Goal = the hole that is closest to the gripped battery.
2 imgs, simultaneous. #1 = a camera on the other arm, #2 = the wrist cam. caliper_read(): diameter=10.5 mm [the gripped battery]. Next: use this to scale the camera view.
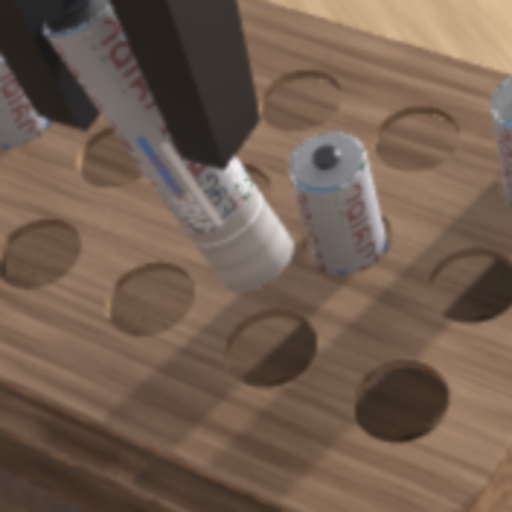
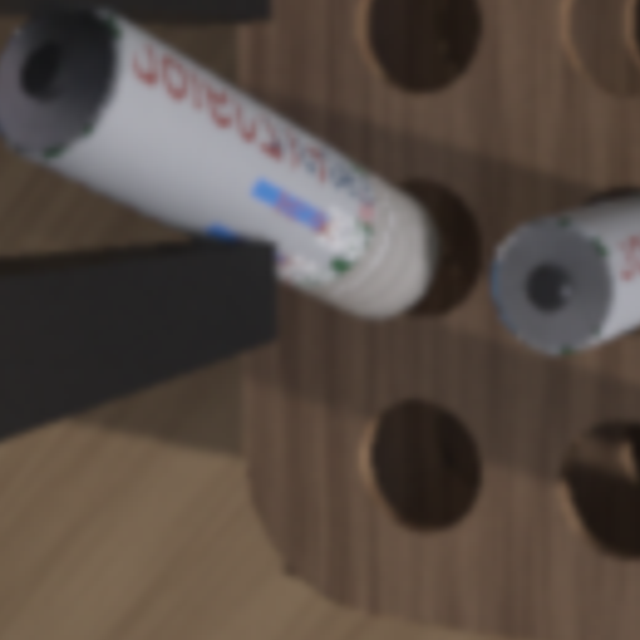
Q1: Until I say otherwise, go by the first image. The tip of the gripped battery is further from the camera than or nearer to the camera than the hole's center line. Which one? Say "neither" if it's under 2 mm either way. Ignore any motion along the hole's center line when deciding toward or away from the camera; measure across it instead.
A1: Further
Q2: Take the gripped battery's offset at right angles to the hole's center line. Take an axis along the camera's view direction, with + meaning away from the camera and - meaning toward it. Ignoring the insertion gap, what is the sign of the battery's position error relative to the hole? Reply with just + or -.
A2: +
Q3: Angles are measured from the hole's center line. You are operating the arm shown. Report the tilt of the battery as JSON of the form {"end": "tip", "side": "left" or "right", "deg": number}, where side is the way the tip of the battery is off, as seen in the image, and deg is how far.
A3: {"end": "tip", "side": "right", "deg": 14}
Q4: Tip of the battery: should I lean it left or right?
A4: Left.
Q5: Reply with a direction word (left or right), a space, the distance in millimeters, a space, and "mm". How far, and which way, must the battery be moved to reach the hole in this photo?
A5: left 2 mm
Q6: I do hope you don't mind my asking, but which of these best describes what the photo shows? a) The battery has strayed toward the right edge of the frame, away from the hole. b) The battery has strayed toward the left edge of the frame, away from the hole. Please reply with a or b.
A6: a
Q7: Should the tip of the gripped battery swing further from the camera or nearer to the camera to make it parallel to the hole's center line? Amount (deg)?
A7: Further, 15°
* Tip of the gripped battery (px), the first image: [258, 264]
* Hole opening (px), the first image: [270, 347]
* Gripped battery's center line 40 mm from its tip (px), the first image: [97, 30]
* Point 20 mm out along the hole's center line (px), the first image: [240, 252]
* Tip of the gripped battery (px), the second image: [382, 256]
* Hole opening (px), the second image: [419, 248]
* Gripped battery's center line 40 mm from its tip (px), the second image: [90, 97]
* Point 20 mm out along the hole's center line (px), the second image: [301, 277]
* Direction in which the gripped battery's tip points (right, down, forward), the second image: [0.50, 0.32, 0.80]
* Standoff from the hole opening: 13 mm
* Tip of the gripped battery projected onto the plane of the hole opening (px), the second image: [454, 239]
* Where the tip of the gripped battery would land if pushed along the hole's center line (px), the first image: [277, 325]
